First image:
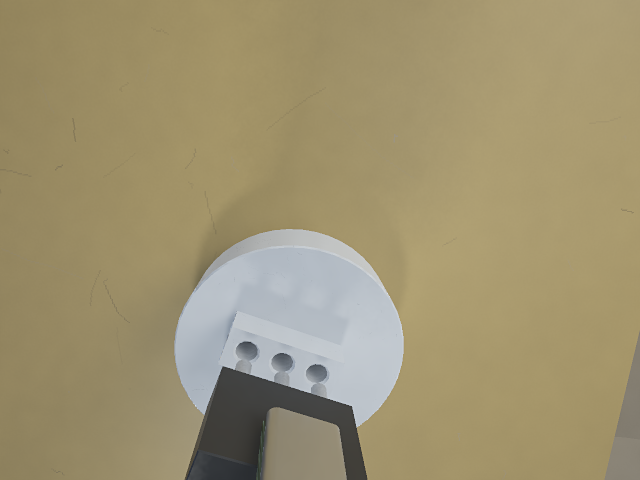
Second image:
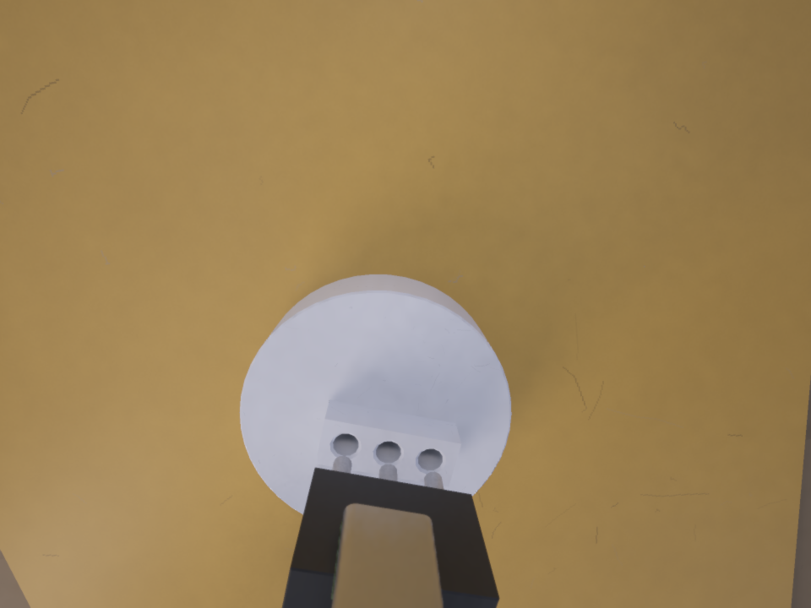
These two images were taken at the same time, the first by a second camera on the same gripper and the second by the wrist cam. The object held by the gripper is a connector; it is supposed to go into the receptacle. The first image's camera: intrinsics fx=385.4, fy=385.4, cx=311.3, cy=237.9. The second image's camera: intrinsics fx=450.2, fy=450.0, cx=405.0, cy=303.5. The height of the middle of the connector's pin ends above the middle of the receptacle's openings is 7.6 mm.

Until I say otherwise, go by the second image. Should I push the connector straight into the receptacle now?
Yes. It's lined up and straight, so push it straight in.
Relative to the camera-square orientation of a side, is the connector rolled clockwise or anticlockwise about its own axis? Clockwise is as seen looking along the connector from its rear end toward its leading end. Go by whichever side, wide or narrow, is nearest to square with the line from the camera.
Clockwise
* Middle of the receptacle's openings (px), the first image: (281, 363)
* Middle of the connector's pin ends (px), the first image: (281, 378)
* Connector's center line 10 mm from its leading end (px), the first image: (280, 400)
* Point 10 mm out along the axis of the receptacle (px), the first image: (280, 383)
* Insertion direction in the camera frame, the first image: [-0.04, -0.27, 0.96]
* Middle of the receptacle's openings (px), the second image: (388, 453)
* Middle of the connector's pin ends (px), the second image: (388, 471)
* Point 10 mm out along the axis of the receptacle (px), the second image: (388, 477)
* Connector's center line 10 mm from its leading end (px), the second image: (388, 498)
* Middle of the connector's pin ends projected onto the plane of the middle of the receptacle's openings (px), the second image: (388, 454)
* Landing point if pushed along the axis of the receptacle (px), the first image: (282, 363)
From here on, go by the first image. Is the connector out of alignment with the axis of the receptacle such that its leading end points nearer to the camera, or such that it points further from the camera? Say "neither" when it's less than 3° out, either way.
neither
